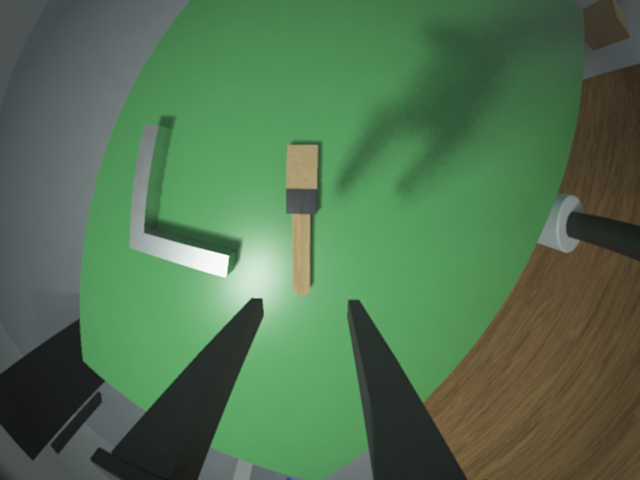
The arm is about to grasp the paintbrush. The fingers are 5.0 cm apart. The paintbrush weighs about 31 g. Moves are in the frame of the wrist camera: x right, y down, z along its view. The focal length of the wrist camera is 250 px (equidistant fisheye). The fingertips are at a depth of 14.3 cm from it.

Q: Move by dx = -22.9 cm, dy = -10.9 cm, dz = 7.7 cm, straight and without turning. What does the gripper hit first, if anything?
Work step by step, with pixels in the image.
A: Path of the gripper's tip: (305, 307) to (117, 181)
Height above the table: 13.4 cm to 3.9 cm
Nothing is in the way.
Answer: Nothing

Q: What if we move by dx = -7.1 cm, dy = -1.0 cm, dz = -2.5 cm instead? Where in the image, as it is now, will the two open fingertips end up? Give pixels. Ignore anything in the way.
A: (140, 290) and (212, 298)

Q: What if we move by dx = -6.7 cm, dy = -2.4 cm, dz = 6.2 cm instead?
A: (206, 257) and (259, 258)
